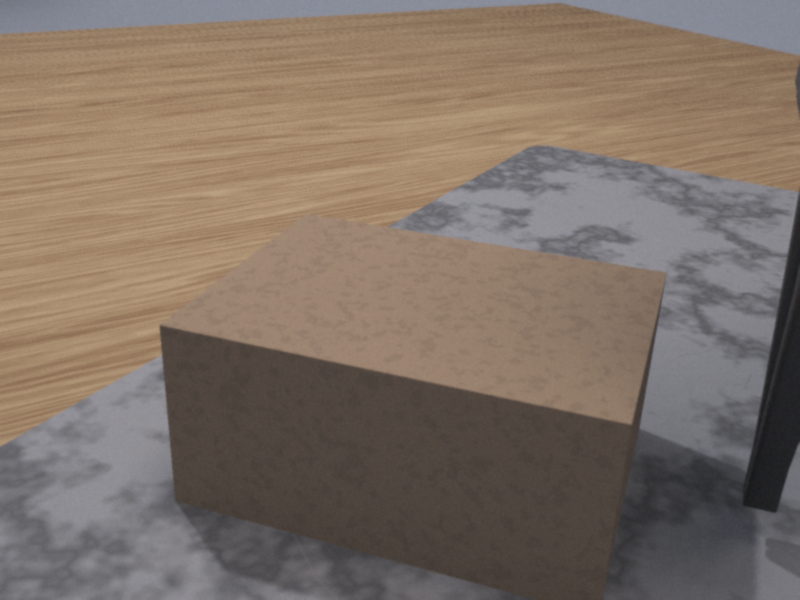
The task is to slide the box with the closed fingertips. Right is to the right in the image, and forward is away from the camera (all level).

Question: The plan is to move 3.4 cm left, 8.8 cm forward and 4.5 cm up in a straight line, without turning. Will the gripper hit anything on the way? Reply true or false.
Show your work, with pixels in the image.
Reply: Path of the gripper's tip: (759, 499) to (611, 254)
Height above the table: 1.5 cm to 5.9 cm
After 6.0 cm, a finger hits the box at (661, 292).
Answer: true
